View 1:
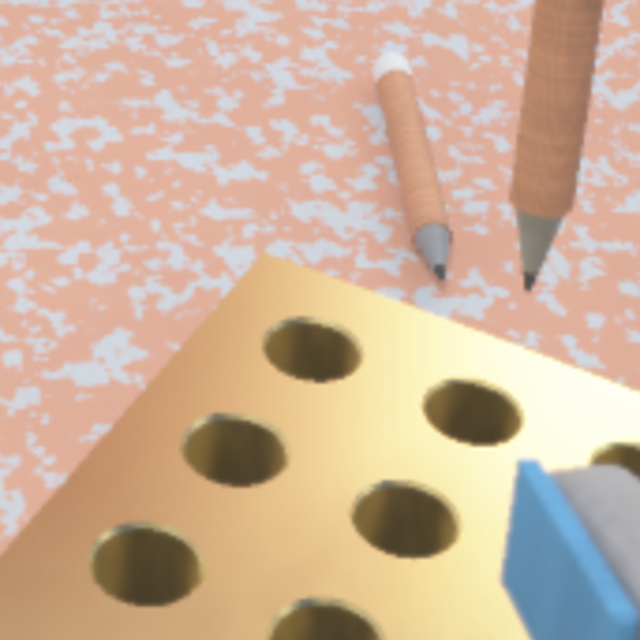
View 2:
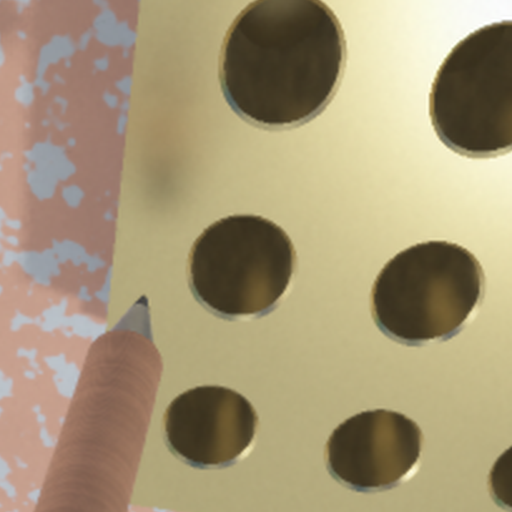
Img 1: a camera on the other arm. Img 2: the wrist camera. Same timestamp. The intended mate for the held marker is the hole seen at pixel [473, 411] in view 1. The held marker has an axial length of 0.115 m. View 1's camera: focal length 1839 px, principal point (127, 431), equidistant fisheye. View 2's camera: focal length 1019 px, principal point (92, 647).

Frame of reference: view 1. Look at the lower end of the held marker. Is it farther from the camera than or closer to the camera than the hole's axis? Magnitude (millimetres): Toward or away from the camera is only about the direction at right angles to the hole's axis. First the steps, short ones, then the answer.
View 1: leading end at (528, 290), hole at (473, 411)
View 2: leading end at (143, 298), hole at (241, 269)
Let g be the gap along the axis, d the offset away from view 1's camera, and s the offset to the right in view 1
s ≈ 4.6 mm
In view 1 it looks 24.5 mm out along the axis: 0.77 g + 0.64 d - 0.01 s = 24.5
In view 2 it looks -15.8 mm across the axis (right is positive): -1.0 d - 0.06 s = -15.8
Solving: g = 19.0 mm, d = 15.5 mm
Answer: farther, 15.5 mm

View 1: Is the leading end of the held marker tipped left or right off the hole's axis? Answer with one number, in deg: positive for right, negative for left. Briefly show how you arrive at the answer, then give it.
Leading end at (528, 290)
50 mm back along its center line: (563, 48)
If it were straight, that would be at (581, 61)
The difference has a component of 20.9 px left
At about 5.81 px/mm, that's 20.9 / 5.81 = 3.6 mm
Its rear end leans asin(3.6 / 50) = 4° that way, so its leading end points right
Answer: +4

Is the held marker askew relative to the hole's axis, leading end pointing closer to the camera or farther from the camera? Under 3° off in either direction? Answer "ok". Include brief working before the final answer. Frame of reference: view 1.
Leading end at (528, 290)
50 mm back along its center line: (563, 48)
If it were straight, that would be at (581, 61)
The difference has a component of 9.8 px farther from the camera
At about 2.74 px/mm, that's 9.8 / 2.74 = 3.6 mm
Its rear end leans asin(3.6 / 50) = 4° that way, so its leading end points closer to the camera
Answer: closer
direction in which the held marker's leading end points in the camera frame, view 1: [-0.01, 0.80, 0.60]
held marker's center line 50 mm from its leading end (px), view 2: (86, 494)
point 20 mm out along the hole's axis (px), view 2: (238, 322)
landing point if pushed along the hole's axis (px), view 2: (153, 249)
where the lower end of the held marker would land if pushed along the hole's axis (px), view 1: (509, 367)
